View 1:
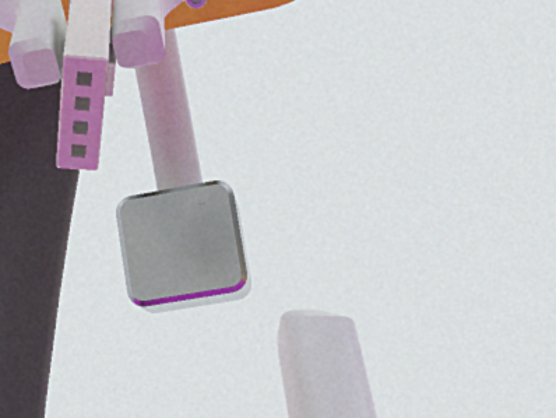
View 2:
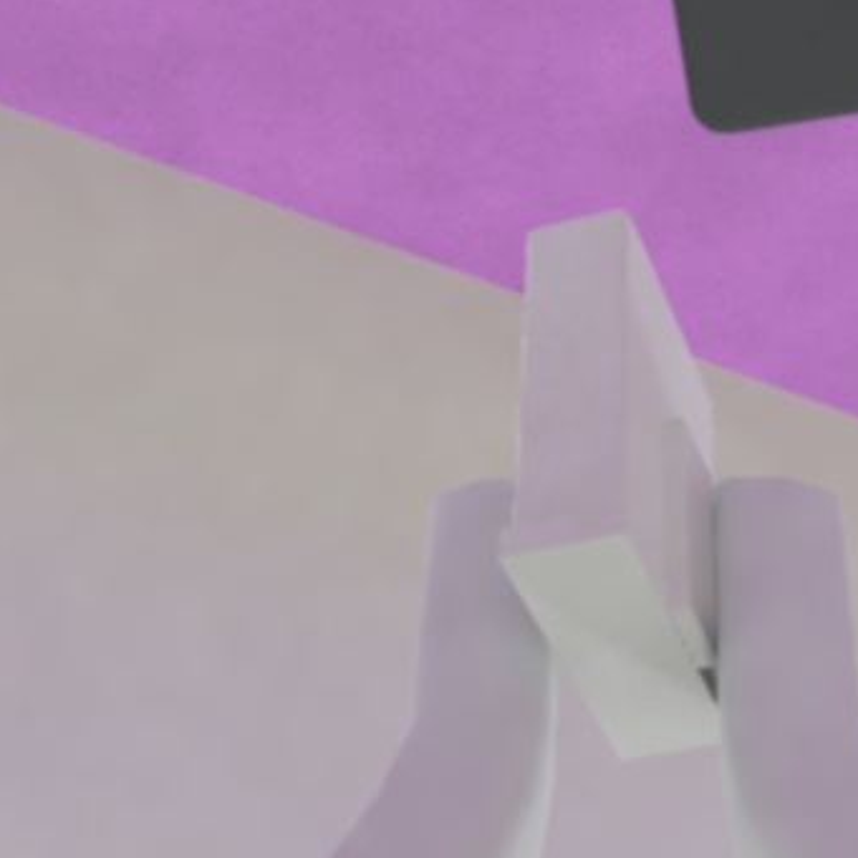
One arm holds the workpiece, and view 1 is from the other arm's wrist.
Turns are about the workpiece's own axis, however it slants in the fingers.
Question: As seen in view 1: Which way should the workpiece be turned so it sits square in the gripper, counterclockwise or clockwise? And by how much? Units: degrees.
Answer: counterclockwise, 18 degrees
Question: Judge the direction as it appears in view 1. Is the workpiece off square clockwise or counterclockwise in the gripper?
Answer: clockwise
